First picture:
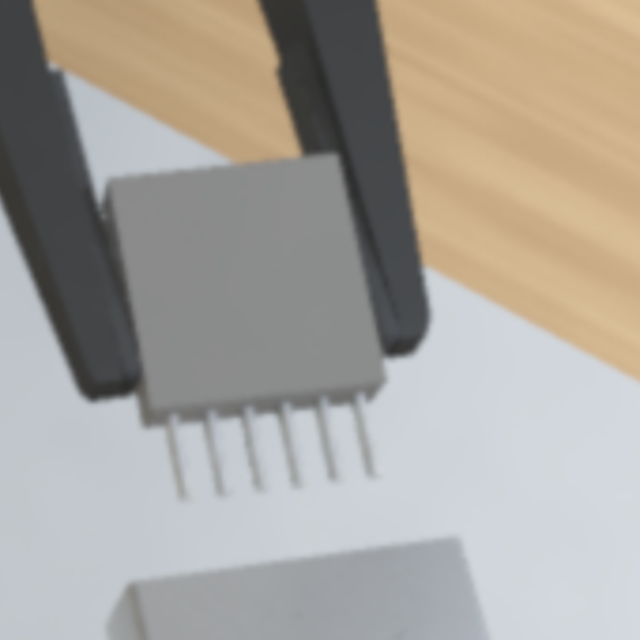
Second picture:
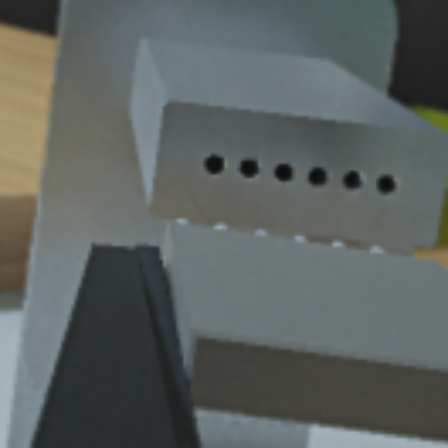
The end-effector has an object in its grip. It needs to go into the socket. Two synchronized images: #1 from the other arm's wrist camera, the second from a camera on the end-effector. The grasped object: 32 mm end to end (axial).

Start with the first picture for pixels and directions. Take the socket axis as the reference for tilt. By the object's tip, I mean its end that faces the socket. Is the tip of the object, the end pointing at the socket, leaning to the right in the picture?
No
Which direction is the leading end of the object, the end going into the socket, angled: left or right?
left
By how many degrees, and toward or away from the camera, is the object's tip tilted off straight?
3 degrees, away from the camera.
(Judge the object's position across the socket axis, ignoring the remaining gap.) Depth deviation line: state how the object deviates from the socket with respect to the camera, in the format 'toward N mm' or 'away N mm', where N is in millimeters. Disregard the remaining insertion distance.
away 4.6 mm
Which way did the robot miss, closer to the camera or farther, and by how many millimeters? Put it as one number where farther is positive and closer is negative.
+4.6 mm
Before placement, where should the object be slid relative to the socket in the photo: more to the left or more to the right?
It should be slid more to the left.
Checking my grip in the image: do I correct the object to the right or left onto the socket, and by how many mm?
Left, 2.2 mm
